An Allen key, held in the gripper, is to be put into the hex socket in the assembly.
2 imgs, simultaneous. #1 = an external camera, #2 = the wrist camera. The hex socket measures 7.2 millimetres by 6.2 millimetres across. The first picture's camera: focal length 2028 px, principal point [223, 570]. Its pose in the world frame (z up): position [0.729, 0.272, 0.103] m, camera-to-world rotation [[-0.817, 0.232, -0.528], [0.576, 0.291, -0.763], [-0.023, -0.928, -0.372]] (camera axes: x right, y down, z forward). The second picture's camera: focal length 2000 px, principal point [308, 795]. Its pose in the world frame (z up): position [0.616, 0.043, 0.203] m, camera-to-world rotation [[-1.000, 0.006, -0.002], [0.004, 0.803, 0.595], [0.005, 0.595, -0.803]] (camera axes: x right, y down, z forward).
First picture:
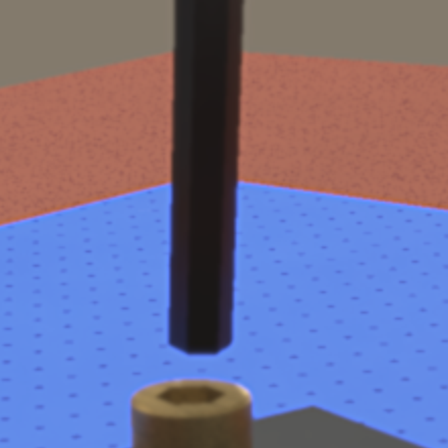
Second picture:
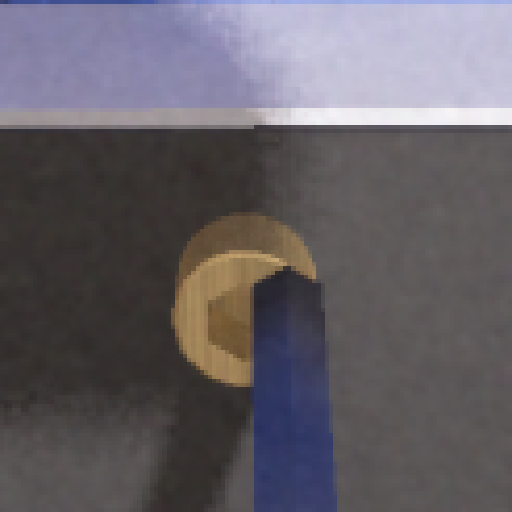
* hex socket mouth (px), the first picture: [190, 394]
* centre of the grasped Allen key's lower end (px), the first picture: [200, 347]
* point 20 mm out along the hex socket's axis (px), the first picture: [184, 194]
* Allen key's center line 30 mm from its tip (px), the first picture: [208, 44]
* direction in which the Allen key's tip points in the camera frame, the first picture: [-0.03, 0.91, 0.41]
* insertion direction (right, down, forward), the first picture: [0.02, 0.93, 0.37]
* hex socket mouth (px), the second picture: [245, 322]
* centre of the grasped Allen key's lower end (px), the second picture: [286, 300]
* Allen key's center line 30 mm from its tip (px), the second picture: [294, 495]
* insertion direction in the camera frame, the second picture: [-0.01, -0.60, 0.80]
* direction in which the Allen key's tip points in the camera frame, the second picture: [-0.03, -0.65, 0.76]
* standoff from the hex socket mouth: 3.5 mm
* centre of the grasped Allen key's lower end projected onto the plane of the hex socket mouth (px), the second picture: [287, 284]
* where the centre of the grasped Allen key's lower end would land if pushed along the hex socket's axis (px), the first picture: [201, 380]
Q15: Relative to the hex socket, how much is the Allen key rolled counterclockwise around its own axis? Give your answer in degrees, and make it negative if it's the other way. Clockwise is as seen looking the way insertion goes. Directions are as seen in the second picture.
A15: -0.2
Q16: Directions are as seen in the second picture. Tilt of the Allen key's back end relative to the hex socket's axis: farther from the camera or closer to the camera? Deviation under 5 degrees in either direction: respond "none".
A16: none
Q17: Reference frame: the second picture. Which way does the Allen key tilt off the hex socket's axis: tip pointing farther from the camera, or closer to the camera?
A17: closer
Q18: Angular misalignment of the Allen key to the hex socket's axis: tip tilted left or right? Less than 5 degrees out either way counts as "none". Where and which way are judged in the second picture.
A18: none
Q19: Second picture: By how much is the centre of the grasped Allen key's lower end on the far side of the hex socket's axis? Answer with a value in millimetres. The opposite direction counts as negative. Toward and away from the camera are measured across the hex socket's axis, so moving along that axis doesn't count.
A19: -3.5
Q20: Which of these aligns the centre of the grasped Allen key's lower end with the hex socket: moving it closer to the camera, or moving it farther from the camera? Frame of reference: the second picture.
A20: farther
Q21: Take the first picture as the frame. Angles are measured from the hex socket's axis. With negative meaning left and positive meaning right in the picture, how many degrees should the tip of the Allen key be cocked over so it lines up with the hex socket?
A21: 3.0°
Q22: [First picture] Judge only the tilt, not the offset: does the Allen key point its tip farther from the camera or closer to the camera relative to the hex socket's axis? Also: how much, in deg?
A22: farther, 2.4 degrees
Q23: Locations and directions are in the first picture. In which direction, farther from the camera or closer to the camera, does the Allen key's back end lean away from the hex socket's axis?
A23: closer
